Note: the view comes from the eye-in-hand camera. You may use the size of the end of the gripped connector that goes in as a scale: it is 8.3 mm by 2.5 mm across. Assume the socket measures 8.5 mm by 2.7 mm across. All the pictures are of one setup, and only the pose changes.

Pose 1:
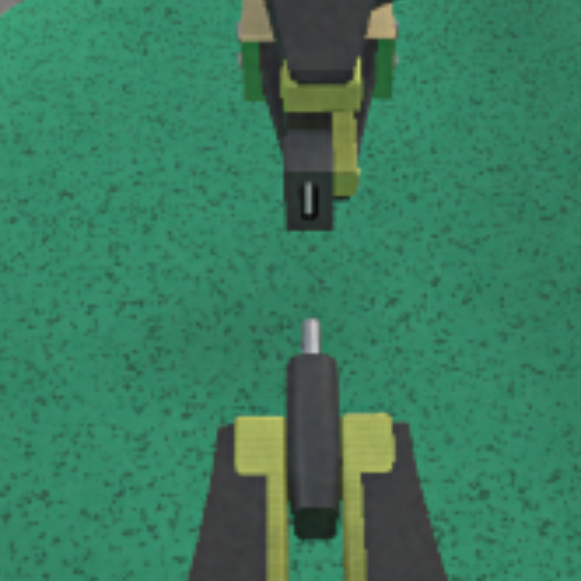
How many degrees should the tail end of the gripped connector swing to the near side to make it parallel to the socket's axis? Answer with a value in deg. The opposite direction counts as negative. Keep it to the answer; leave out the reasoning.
0

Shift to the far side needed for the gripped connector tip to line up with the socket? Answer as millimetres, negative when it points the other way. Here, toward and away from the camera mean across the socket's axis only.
0

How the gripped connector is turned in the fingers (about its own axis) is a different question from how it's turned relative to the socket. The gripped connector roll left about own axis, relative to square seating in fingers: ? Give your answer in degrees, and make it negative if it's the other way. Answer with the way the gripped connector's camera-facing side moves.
0

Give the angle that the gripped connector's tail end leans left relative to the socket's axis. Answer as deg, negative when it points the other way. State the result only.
0

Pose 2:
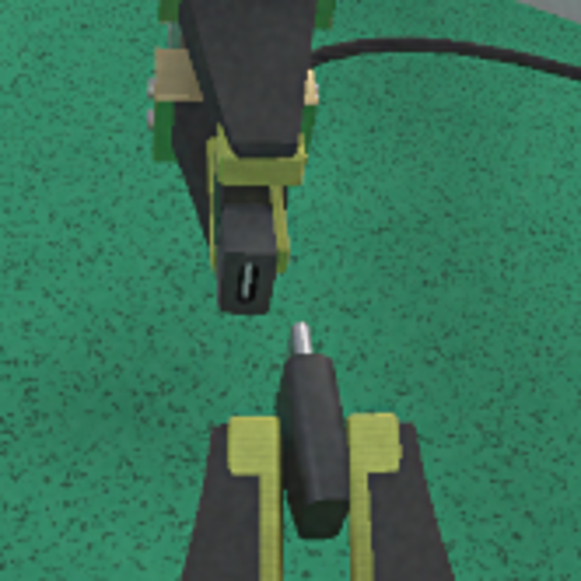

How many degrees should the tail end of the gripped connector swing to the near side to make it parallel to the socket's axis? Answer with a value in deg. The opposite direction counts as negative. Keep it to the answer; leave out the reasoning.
-2

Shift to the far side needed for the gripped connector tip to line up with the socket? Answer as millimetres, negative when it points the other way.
-1

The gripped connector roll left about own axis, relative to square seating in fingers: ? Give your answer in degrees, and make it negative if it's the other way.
-10

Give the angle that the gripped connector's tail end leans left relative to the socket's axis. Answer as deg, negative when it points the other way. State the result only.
0

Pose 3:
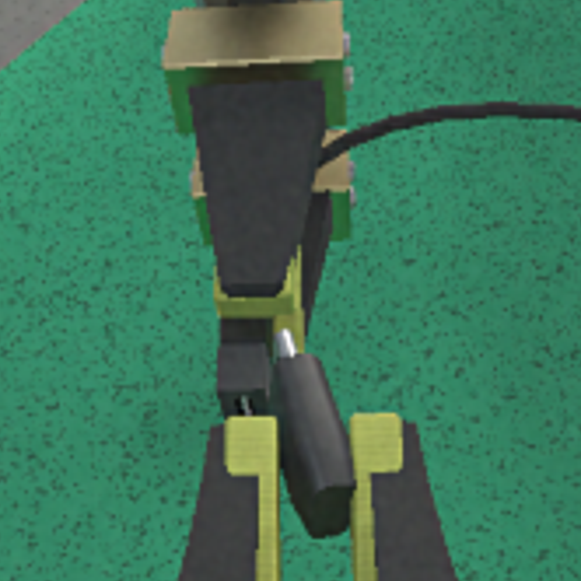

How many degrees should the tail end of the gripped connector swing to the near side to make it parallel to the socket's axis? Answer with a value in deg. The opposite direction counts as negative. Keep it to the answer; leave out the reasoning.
-14

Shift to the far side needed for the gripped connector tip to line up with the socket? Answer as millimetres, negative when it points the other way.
20

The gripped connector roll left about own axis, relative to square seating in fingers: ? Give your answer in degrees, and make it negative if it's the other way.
-7

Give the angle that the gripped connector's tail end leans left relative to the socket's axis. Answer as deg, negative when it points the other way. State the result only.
-12

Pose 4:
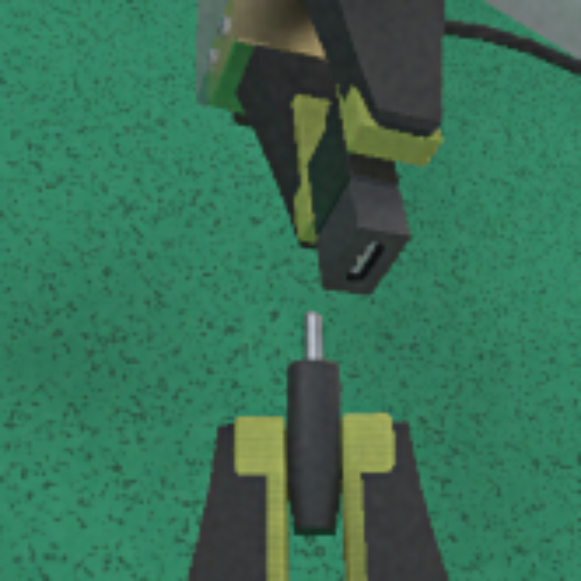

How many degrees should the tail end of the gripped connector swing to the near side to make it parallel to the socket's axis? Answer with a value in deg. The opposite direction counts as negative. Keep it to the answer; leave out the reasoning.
13

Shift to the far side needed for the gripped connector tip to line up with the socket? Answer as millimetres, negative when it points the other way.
-4

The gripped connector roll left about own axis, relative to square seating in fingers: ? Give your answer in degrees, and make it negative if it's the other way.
0

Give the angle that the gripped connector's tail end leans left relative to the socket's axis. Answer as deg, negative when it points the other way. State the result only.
6

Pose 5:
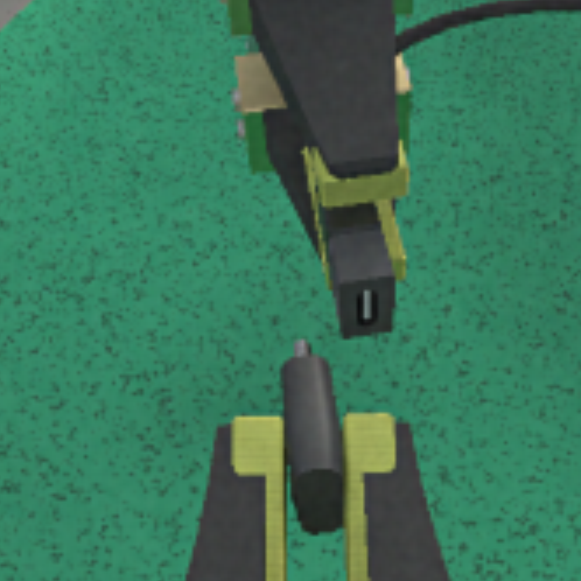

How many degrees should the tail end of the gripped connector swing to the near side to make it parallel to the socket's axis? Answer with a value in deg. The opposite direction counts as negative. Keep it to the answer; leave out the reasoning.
-21

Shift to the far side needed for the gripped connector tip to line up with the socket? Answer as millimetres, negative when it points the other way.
-6

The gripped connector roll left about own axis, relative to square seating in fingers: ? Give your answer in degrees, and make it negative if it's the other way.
2

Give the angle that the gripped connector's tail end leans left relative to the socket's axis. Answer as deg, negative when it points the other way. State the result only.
1

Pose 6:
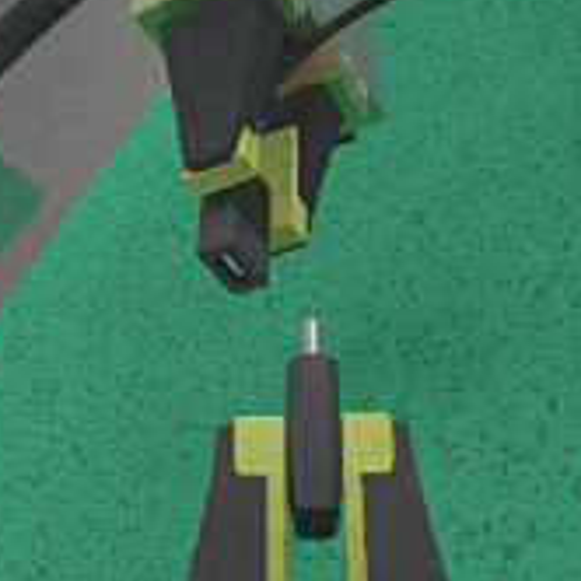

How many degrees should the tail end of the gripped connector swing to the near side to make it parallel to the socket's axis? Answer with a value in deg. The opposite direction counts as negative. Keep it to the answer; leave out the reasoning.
0

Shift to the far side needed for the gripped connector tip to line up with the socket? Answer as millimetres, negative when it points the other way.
22

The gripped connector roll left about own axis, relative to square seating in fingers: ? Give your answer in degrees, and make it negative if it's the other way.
0

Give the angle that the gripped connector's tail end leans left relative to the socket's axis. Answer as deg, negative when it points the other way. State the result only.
0

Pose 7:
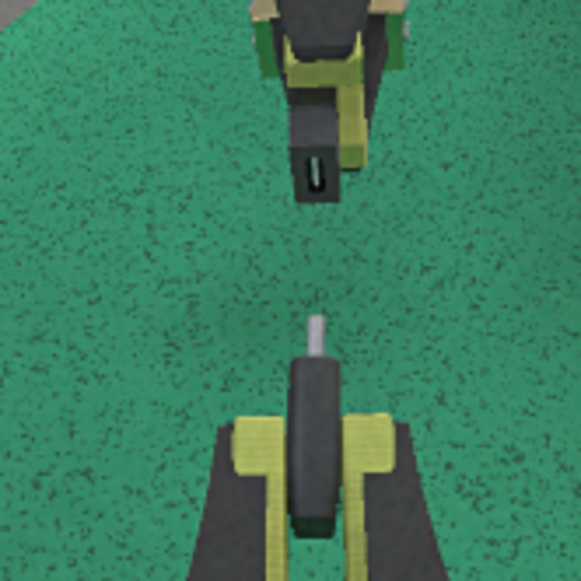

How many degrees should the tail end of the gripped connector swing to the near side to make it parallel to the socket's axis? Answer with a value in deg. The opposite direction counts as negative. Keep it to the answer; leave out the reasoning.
4

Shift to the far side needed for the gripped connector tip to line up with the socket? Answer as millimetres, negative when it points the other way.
2

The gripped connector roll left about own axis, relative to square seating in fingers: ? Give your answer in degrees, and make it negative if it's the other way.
0

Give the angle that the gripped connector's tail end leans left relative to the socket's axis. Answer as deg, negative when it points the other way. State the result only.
1

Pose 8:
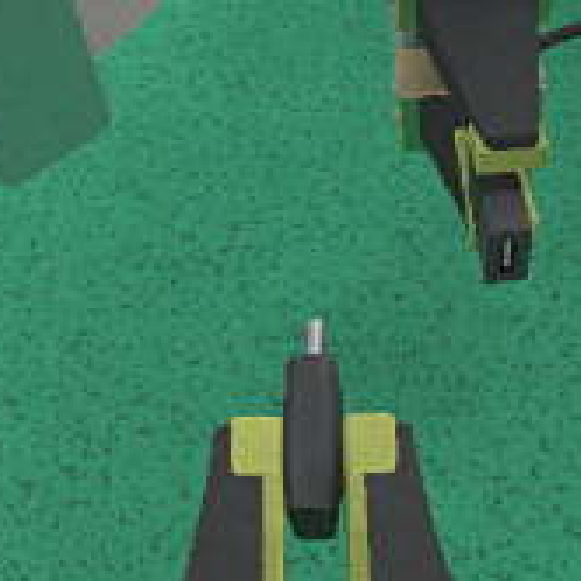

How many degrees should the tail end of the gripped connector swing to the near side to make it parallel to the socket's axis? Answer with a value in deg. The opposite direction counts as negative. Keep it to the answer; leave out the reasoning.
0

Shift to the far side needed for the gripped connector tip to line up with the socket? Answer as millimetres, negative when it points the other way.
18

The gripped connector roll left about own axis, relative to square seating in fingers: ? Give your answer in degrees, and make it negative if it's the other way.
6

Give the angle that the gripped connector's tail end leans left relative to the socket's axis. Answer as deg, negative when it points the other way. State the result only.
3
